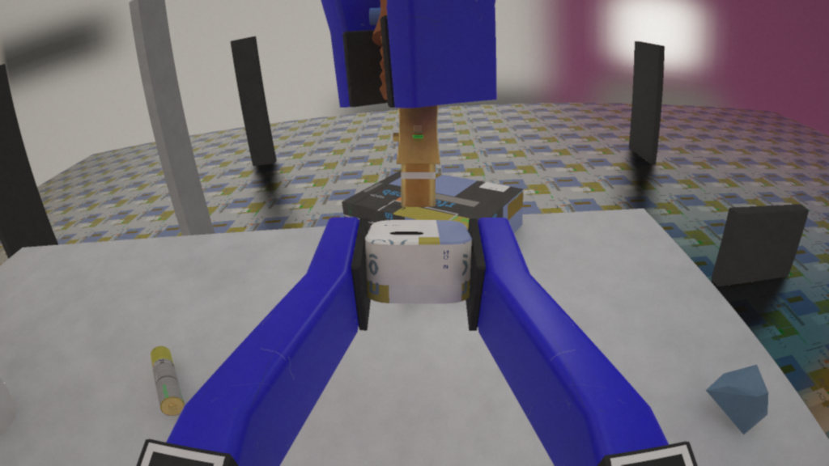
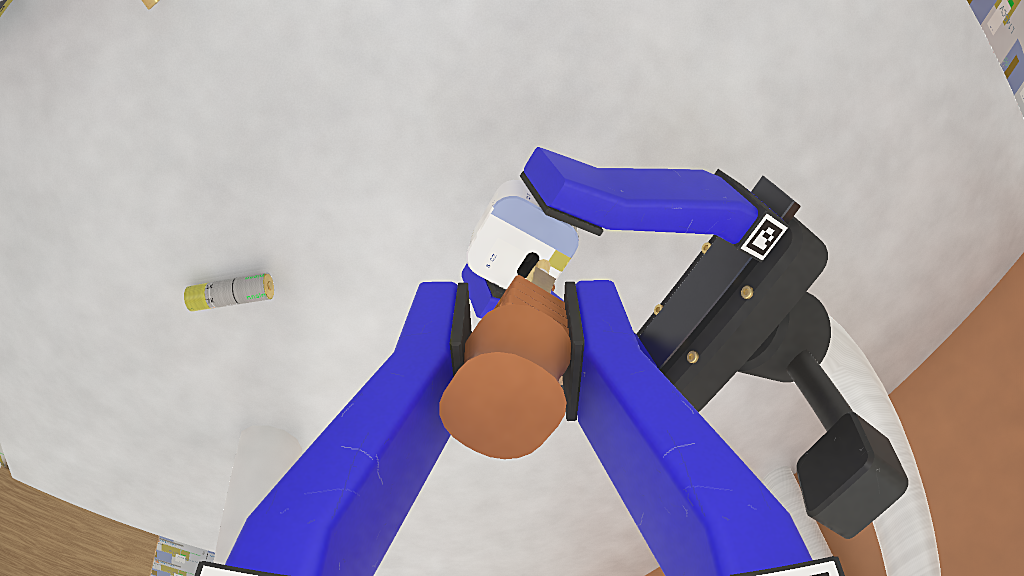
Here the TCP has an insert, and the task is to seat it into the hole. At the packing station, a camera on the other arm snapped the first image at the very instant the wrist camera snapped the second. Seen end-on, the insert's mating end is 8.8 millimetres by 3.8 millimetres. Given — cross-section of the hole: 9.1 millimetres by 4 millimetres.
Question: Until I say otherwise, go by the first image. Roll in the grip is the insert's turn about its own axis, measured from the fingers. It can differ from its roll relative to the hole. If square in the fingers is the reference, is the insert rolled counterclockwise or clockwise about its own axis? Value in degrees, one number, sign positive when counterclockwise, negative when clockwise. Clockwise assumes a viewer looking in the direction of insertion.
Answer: -31
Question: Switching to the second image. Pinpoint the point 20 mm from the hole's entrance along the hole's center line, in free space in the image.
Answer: (525, 299)
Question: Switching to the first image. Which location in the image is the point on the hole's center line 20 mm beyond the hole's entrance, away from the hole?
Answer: (406, 157)
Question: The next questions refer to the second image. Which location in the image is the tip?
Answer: (539, 271)
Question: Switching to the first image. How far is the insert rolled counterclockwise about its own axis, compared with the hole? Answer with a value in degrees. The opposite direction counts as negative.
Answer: 0
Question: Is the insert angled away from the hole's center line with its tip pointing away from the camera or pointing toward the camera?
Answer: Toward
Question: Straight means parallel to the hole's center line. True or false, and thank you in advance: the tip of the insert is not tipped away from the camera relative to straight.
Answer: True
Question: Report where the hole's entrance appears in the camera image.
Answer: (406, 233)
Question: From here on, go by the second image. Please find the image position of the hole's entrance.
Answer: (528, 265)
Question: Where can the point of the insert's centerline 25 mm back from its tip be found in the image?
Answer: (527, 313)
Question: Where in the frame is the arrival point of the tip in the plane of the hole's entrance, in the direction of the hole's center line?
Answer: (539, 260)
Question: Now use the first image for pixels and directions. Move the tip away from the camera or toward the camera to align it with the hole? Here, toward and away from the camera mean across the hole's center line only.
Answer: Away
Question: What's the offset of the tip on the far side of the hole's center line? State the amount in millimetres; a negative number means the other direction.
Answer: -2
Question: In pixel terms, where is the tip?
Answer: (418, 206)
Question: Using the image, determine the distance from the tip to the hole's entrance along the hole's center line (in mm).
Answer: 8 mm
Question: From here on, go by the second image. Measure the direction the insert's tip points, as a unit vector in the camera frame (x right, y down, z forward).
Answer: [0.15, -0.42, 0.89]
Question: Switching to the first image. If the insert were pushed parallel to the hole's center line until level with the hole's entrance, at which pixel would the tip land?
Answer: (418, 235)
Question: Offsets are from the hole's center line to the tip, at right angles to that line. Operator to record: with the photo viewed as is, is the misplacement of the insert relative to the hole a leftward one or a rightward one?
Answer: Rightward
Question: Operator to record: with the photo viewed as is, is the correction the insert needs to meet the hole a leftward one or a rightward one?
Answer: Leftward
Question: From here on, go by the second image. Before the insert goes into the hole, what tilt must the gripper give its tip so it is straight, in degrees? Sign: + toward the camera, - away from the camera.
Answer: +3°
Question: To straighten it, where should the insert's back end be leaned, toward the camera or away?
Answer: It should be leaned away from the camera.
